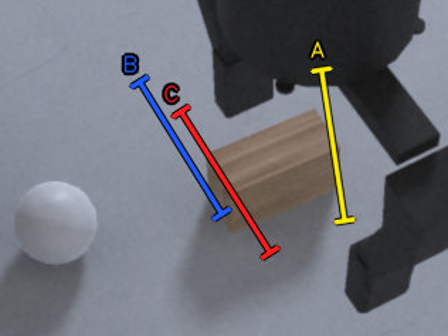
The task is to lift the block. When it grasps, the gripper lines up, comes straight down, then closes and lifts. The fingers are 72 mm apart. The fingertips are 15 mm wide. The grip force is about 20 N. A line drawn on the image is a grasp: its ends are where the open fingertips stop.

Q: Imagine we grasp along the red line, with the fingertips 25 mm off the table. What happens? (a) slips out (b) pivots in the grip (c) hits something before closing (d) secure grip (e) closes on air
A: d
